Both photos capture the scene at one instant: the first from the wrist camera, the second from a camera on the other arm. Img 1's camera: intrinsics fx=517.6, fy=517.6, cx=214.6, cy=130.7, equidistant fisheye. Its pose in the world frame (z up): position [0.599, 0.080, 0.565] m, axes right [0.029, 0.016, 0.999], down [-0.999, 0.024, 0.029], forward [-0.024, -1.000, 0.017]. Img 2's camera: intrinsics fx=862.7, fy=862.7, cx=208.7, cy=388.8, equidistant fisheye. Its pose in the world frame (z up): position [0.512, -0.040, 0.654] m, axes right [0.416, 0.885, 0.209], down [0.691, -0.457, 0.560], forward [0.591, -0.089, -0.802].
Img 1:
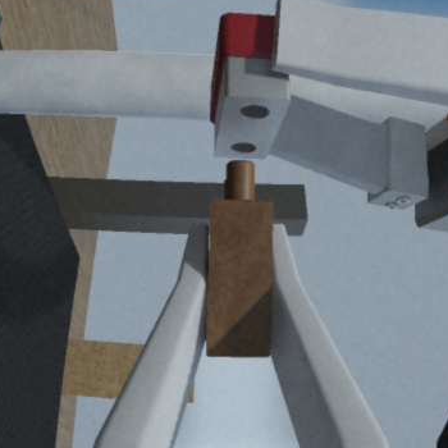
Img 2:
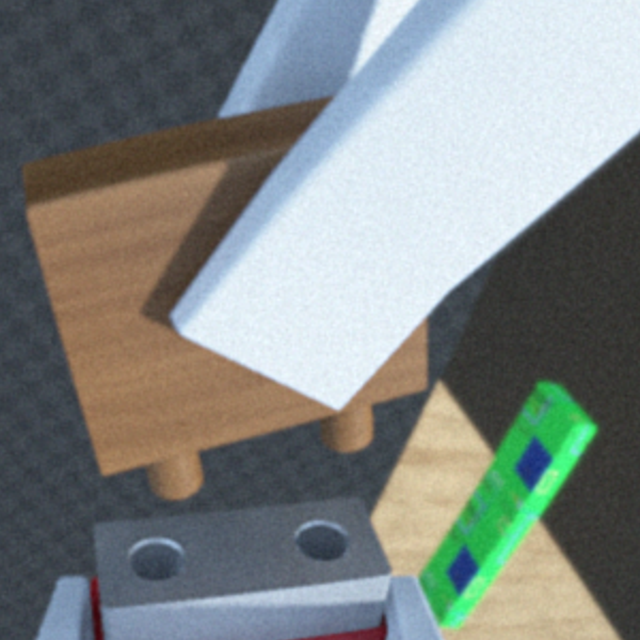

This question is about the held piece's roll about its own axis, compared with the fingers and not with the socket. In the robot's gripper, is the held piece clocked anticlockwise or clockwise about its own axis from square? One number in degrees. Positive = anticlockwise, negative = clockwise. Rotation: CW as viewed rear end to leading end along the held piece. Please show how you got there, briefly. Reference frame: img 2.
Across its leading end, its midline runs from (153, 491) to (369, 432)
Square in the fingers, that would run from (153, 492) to (369, 431)
So it's rolled about 1° clockwise
Final answer: -1
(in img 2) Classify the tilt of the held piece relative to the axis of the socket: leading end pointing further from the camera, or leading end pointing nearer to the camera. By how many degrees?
2° further
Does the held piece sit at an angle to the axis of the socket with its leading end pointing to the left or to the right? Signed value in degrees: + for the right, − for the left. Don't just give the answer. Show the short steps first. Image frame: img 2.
Leading end at (263, 461)
30 mm back along its center line: (232, 251)
If it were straight, that would be at (278, 245)
The difference has a component of 45.5 px to the left
At about 9.35 px/mm, that's 45.5 / 9.35 = 4.9 mm
Its rear end leans asin(4.9 / 30) = 9° that way, so its leading end points to the right
Final answer: 9
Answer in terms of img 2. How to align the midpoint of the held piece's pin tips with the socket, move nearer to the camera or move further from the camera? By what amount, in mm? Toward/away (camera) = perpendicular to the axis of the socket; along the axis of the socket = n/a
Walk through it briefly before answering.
Img 2: leading end at (263, 461), socket at (240, 550)
Img 1: leading end at (238, 171), socket at (248, 131)
Let g be the gap along the axis, d the offset away from img 2's camera, and s the offset to the right in img 2
s ≈ 2.2 mm
In img 2 it looks 11.4 mm out along the axis: 0.7 g + 0.71 d - 0.01 s = 11.4
In img 1 it looks 9.9 mm out along the axis: 0.91 g - 0.16 d - 0.39 s = 9.9
Solving: g = 12.5 mm, d = 3.8 mm
Final answer: 3.8 mm nearer
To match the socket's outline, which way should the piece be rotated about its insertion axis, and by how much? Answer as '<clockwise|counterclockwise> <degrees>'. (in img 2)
clockwise 4
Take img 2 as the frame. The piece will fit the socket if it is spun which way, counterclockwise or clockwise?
clockwise
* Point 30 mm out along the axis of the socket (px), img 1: (248, 243)
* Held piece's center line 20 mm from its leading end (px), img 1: (236, 251)
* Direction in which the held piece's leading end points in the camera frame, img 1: [0.03, -0.96, 0.26]
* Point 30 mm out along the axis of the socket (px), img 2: (251, 359)
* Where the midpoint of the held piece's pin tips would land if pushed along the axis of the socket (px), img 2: (258, 532)
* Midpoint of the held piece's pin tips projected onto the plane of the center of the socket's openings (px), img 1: (238, 126)
